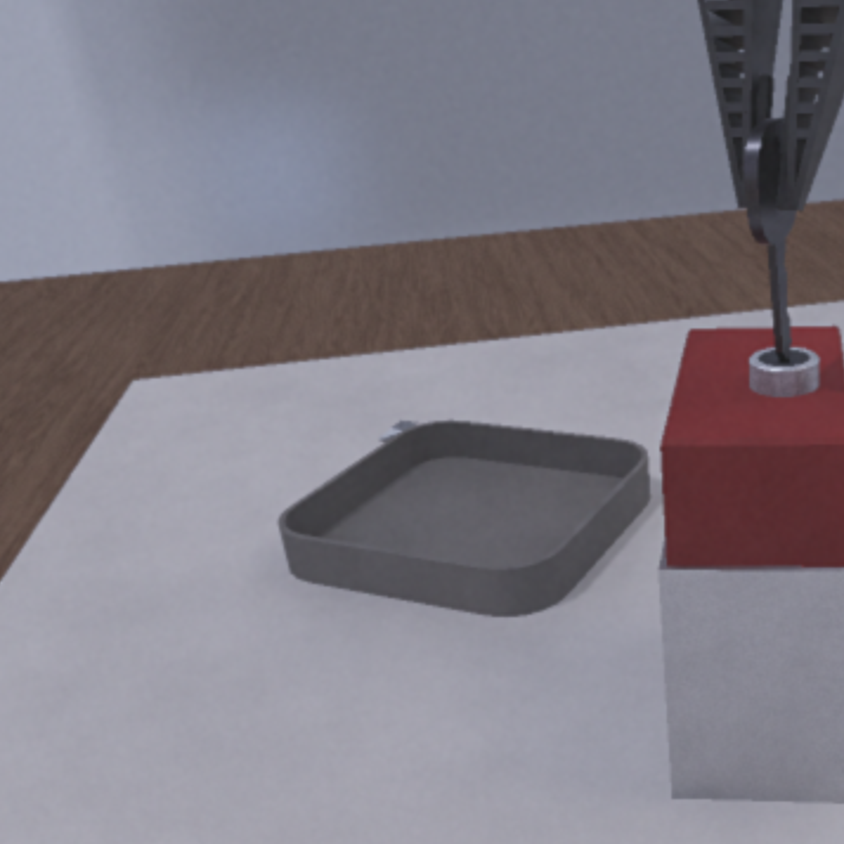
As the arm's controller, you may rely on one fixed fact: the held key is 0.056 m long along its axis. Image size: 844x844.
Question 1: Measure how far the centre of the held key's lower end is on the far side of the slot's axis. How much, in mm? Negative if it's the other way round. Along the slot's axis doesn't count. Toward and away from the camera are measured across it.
-1.1
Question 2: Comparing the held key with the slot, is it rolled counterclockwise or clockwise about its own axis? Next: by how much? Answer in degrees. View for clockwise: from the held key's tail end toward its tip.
Unclear from this view: probably between 47° clockwise and 8° clockwise. I'd look again from closer, or from another side.
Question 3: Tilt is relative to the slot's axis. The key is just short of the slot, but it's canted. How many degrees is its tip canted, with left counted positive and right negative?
-4°
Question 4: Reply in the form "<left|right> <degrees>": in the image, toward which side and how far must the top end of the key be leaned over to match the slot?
right 4
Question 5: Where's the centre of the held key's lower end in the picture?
x=784, y=358
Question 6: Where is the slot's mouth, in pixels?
x=784, y=357
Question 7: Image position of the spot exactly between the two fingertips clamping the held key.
x=770, y=209
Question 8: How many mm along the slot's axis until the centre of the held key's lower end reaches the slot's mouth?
0.3 mm
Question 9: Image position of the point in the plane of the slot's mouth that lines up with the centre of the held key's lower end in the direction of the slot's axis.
x=784, y=359
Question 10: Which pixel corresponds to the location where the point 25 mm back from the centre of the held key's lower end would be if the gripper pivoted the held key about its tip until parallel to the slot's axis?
x=785, y=256
